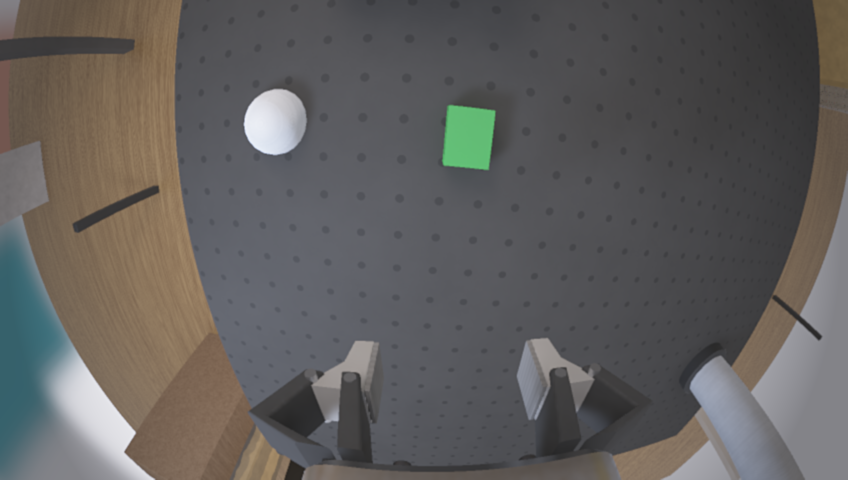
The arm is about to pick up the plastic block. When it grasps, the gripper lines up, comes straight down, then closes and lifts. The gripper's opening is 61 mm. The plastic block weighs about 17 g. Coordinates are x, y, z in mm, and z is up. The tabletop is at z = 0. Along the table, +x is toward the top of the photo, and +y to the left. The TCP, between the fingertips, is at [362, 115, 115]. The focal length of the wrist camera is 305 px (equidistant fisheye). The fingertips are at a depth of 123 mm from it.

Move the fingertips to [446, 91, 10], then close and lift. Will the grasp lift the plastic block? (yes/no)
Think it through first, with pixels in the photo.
Open fingertips: [437, 135] and [529, 138]
Their height above the table: 10 mm
Way in: clear.
The fingers overlap it by 7 mm from their tips.
Width at the pads: 28 mm
Once gripped, the pads press on it head-on.
Weight: about 17 g
Center of mass: [467, 136], 1 mm horizontally from the middle of where it's gripped
The pads can hold that.
Answer: yes

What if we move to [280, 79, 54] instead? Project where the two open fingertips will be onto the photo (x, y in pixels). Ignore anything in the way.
[449, 377] and [527, 373]

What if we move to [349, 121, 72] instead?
[383, 321] and [490, 321]

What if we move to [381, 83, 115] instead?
[461, 328] and [597, 320]

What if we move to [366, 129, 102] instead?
[355, 333] and [488, 334]
